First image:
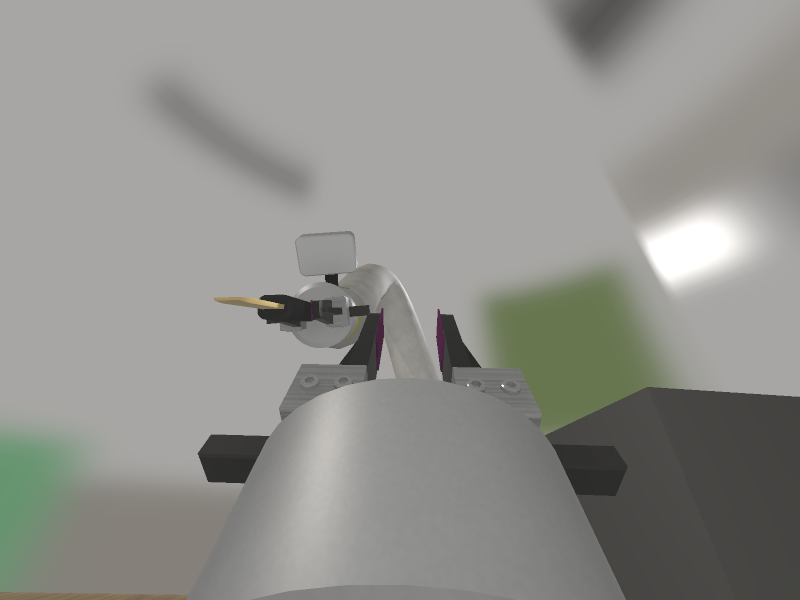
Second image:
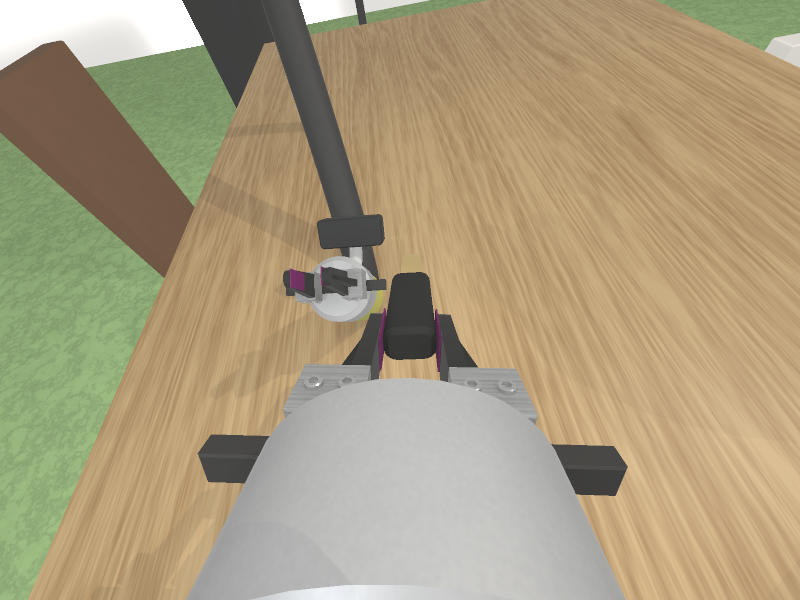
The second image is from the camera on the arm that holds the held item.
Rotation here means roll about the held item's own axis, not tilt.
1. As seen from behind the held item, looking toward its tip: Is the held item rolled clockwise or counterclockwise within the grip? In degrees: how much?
counterclockwise, 4.2°

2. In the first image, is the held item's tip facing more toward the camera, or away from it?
toward

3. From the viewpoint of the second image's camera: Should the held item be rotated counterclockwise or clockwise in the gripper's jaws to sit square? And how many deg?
clockwise, 4.2°
